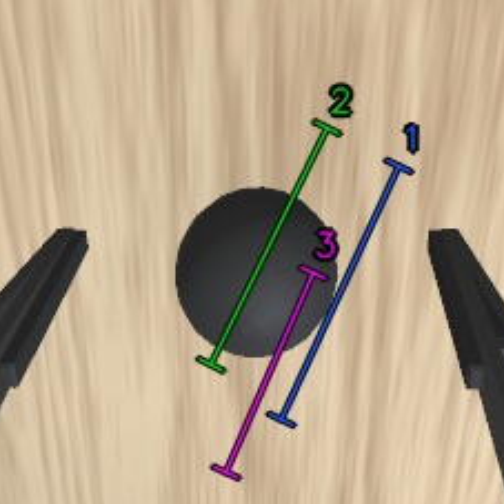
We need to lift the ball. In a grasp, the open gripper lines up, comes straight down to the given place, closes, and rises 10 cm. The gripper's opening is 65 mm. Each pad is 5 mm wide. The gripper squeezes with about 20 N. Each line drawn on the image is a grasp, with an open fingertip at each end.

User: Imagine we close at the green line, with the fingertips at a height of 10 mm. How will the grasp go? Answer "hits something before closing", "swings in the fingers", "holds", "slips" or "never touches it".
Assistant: holds
